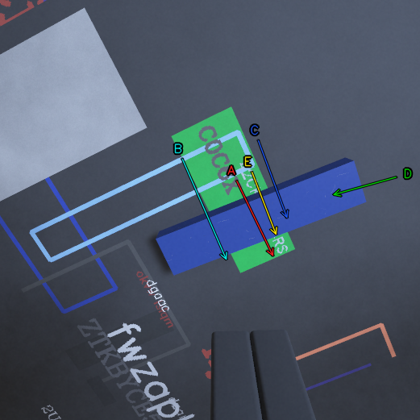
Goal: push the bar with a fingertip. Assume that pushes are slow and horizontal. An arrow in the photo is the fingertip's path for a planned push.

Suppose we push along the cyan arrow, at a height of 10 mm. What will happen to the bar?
It slides, and turns counterclockwise by about 30° (seen from above).
